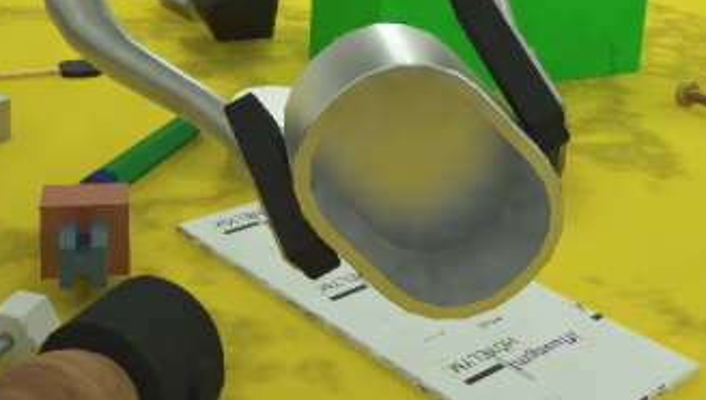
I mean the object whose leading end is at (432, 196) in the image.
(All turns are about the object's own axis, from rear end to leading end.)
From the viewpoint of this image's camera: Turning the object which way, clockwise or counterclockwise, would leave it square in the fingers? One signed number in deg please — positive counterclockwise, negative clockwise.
-15
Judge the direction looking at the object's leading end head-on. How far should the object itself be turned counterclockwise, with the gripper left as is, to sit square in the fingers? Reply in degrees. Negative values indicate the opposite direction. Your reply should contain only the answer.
-15
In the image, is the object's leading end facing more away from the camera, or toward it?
Toward
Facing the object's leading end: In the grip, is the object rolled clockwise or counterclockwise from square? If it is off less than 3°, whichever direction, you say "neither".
Counterclockwise
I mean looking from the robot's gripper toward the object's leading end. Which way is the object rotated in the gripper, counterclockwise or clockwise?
Clockwise
